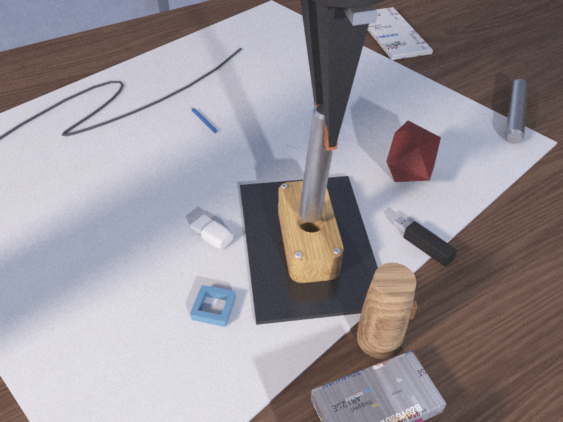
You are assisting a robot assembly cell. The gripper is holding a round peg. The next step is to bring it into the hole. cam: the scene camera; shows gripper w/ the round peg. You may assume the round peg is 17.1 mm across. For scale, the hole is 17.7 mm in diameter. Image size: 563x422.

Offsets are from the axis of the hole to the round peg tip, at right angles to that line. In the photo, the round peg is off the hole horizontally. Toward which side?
The left side

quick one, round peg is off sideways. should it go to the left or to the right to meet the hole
to the right

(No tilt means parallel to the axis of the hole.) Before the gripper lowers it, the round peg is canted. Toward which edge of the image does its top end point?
Right

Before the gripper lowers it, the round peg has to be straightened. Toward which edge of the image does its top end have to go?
Left
